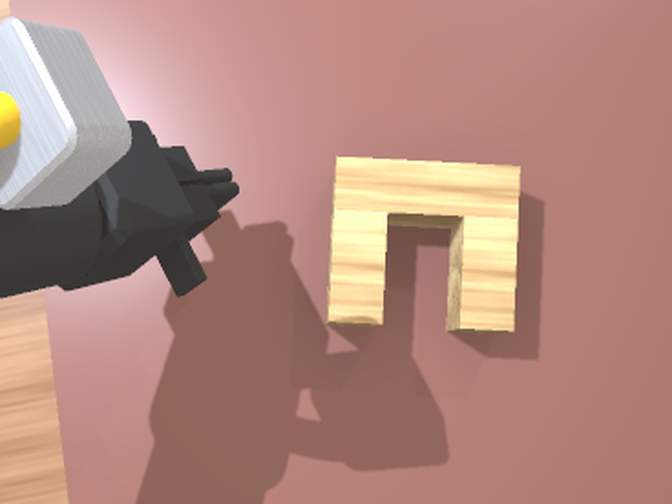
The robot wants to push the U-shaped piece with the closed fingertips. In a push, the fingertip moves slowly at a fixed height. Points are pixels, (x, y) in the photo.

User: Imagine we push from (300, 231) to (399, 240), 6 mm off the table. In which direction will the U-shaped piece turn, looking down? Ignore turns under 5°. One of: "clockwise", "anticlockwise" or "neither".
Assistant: neither
